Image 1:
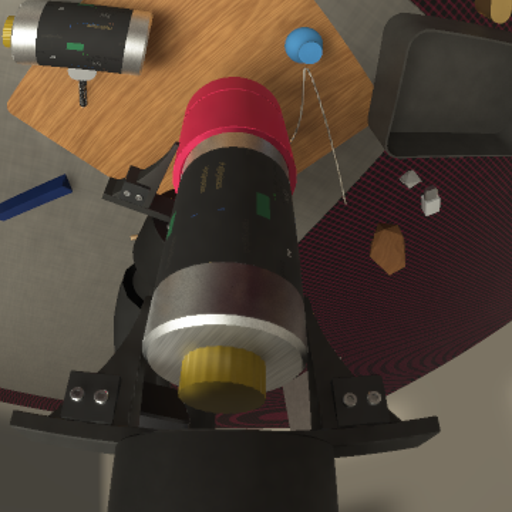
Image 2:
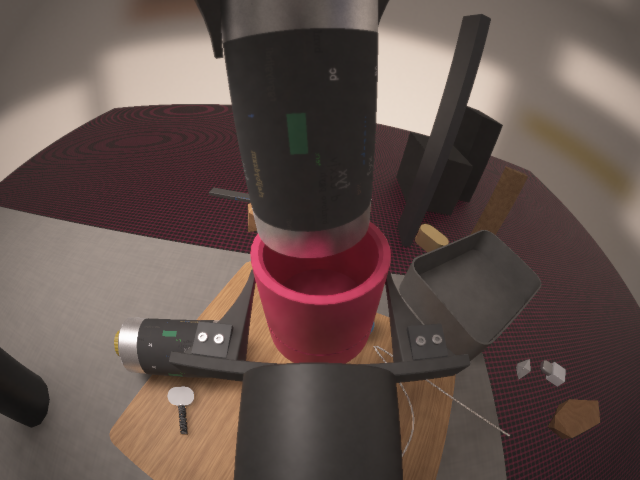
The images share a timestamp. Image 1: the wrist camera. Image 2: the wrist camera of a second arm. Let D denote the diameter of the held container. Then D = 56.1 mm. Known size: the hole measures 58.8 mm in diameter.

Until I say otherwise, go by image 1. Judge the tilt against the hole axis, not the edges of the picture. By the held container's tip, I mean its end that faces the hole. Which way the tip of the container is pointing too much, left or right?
It points too much to the right.

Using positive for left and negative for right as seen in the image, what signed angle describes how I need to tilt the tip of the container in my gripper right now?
2.4°

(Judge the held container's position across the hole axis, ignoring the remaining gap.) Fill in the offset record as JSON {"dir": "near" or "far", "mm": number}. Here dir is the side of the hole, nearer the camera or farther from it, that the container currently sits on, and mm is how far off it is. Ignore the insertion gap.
{"dir": "near", "mm": 10}

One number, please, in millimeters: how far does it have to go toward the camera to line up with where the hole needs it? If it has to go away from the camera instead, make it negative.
-10 mm
